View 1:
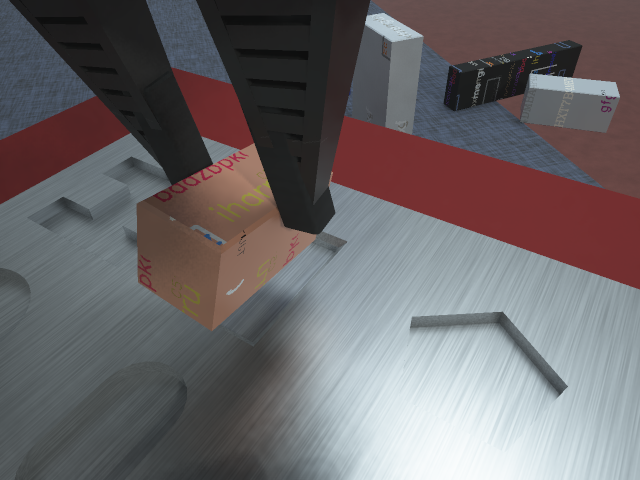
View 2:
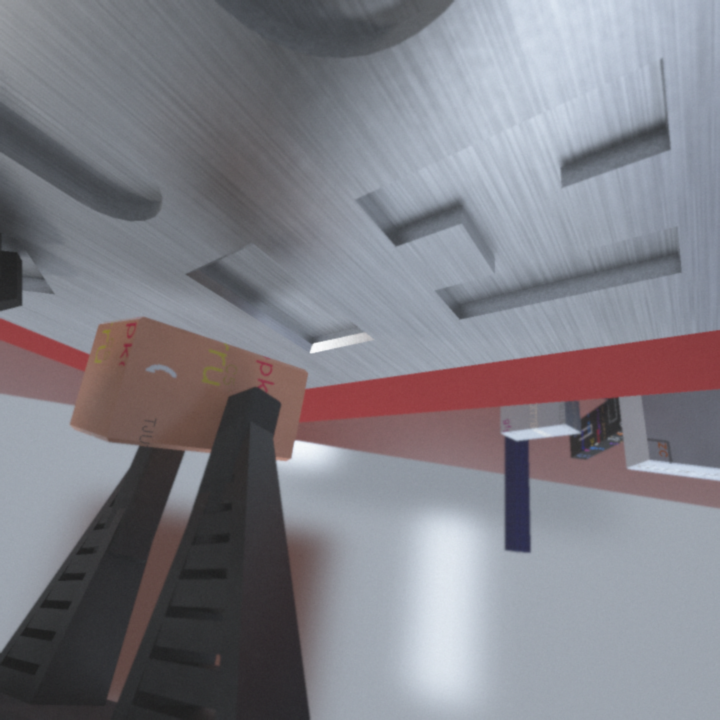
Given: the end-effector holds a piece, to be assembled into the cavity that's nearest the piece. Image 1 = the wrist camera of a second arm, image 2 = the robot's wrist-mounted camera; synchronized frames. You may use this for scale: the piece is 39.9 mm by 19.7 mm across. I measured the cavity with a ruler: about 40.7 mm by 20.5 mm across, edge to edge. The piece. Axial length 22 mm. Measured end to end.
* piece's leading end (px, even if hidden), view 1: (235, 261)
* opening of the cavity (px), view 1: (269, 271)
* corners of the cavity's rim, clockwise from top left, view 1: (190, 304), (282, 219), (339, 242), (252, 337)
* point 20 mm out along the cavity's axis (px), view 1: (262, 214)
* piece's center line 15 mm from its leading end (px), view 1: (242, 209)
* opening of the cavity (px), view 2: (287, 309)
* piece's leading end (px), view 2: (213, 347)
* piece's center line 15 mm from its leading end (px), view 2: (197, 415)
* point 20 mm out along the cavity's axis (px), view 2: (269, 381)
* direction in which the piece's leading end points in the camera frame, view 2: [0.17, -0.97, 0.17]
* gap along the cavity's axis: 18 mm
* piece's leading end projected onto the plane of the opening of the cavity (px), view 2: (233, 281)
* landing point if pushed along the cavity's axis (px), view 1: (244, 310)
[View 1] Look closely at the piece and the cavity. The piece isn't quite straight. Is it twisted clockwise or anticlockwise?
anticlockwise
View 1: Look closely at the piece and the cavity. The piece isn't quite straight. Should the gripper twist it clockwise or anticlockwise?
clockwise
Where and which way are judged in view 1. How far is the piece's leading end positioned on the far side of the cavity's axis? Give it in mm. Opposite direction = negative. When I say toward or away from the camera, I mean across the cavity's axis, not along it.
-13
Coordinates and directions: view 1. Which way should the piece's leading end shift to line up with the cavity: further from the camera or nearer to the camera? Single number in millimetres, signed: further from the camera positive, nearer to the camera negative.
+13
